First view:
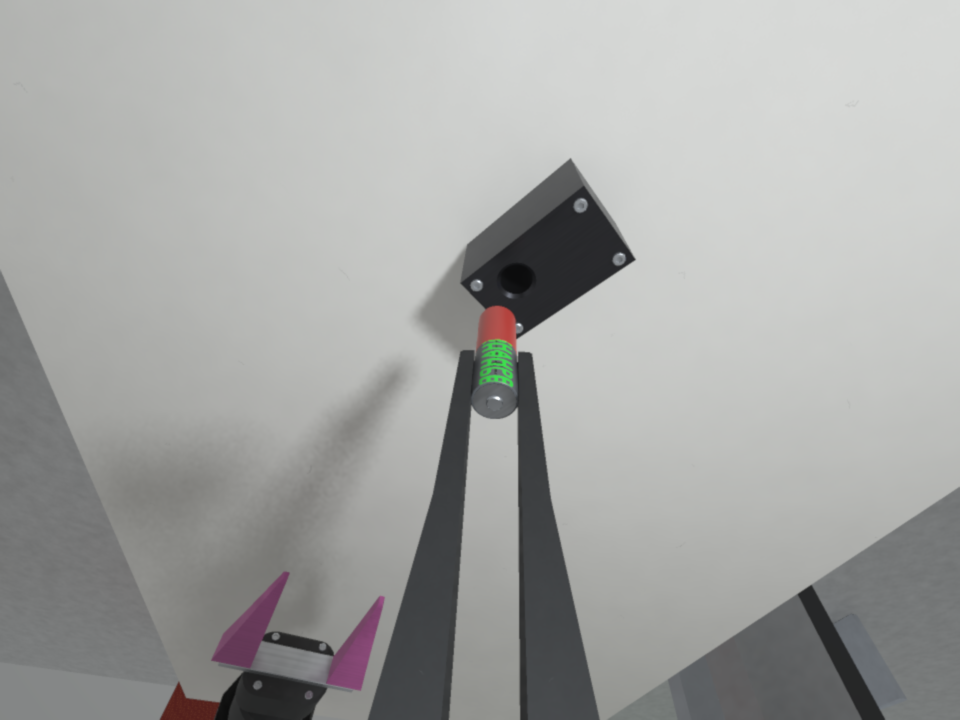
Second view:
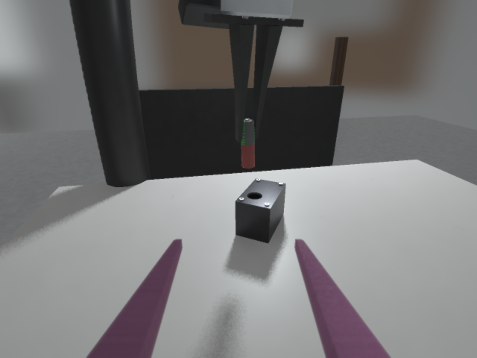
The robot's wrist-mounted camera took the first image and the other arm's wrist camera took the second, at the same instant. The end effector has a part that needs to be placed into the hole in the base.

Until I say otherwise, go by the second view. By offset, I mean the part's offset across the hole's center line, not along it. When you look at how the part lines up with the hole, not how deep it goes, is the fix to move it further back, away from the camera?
Yes
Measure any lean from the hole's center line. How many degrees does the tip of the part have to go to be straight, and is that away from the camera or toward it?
3°, away from the camera
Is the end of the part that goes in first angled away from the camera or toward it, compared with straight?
toward
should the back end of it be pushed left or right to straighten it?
right
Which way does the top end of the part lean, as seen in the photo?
Left
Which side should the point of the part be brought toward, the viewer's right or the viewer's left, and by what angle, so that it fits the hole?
The viewer's left, 2°
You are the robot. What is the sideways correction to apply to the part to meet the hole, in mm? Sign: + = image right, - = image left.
+7.8 mm
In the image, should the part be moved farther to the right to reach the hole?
Yes
